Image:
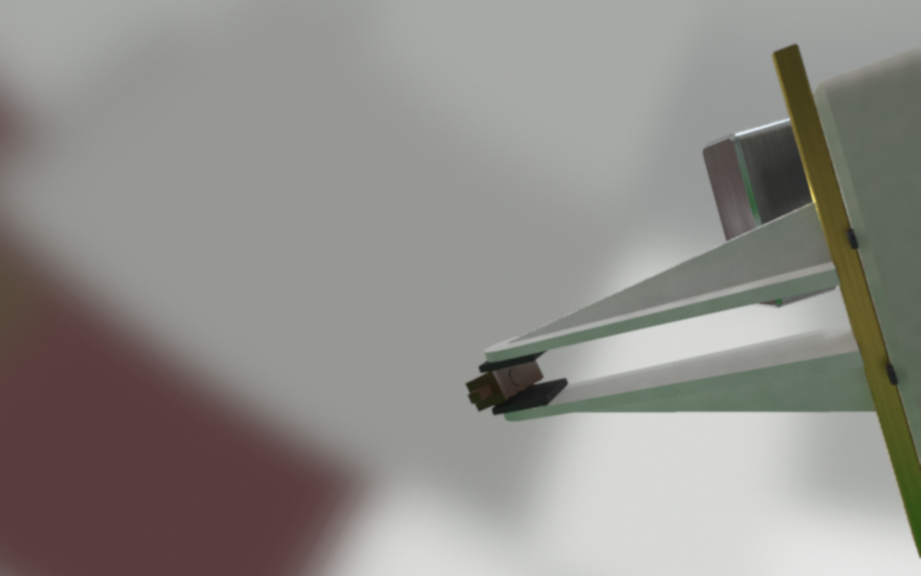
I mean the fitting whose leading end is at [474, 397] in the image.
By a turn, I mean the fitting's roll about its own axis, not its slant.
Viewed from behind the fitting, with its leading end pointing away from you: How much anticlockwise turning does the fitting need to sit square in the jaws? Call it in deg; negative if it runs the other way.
+12
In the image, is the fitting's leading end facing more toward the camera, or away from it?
toward
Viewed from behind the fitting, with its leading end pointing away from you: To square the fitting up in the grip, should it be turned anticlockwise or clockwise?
anticlockwise
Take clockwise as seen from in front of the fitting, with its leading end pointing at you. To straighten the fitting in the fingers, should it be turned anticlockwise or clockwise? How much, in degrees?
12 degrees clockwise
